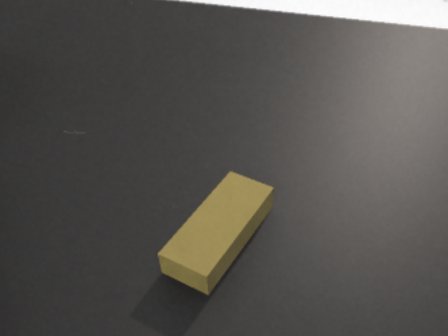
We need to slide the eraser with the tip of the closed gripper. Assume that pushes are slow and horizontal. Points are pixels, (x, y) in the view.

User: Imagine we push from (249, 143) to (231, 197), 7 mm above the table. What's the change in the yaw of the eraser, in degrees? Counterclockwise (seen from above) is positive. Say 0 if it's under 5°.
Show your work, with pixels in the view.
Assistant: In the view, it goes mostly down.
The center of mass is at (220, 228).
The push's line passes through the center of mass.
Pushing down, through the center of mass, slides it with almost no turn.
Answer: 0
